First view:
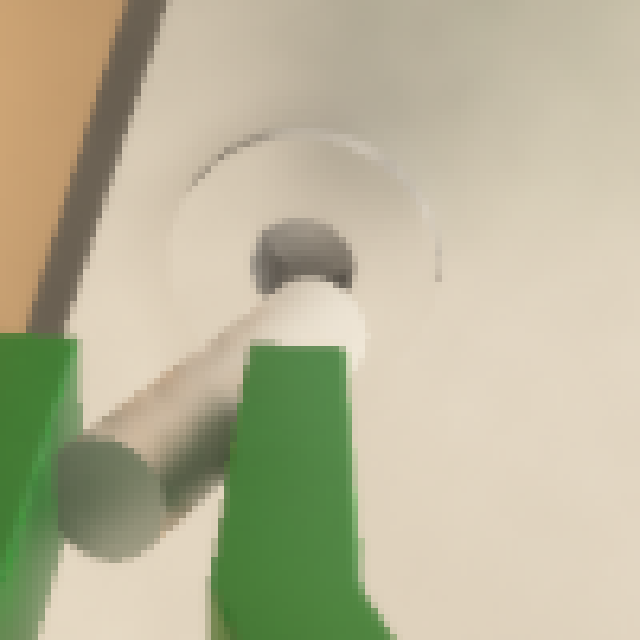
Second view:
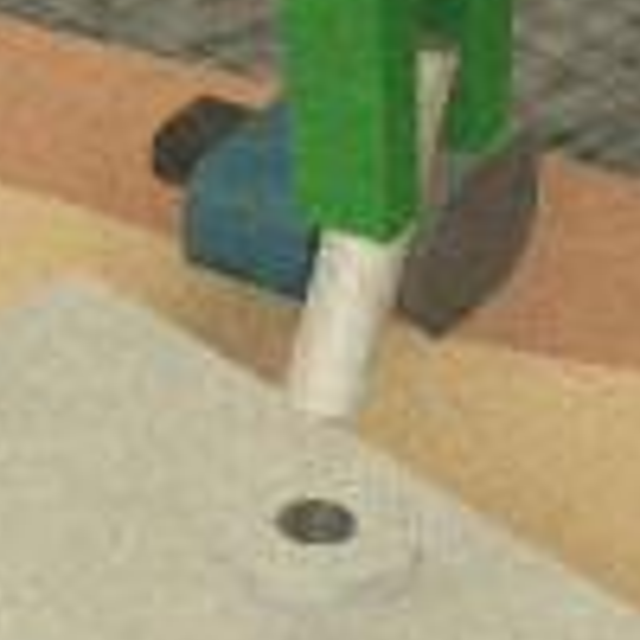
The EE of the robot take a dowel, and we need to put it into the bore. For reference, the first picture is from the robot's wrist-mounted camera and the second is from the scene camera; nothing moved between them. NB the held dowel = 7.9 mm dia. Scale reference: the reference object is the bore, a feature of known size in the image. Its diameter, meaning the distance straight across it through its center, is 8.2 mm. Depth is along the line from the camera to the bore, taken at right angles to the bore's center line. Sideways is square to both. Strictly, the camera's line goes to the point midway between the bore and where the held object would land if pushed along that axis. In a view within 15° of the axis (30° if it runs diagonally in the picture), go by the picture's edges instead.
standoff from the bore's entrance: 0.0162 m
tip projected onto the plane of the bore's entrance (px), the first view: (343, 252)
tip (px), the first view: (314, 331)

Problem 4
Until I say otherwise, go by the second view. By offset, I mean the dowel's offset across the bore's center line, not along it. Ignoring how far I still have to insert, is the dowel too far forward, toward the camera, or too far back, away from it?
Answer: It's too far forward.
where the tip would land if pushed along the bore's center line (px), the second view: (313, 541)
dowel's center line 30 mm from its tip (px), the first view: (146, 465)
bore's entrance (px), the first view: (302, 267)
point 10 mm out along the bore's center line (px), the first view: (283, 315)

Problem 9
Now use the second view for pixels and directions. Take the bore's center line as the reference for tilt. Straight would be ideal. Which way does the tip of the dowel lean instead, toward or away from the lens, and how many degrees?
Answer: Toward the lens, 9°

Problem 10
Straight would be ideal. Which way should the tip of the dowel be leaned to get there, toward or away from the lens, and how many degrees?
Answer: Away from the lens, 9°
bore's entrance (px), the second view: (316, 522)
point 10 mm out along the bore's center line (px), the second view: (323, 435)
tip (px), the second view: (323, 398)
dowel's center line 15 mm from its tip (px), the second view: (361, 254)

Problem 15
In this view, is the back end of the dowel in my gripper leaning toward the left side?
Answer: No

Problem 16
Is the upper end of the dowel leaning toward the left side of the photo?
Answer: No
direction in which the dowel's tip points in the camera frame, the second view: [-0.23, 0.83, 0.51]

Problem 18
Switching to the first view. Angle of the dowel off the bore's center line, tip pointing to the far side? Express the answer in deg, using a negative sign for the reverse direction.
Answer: 1
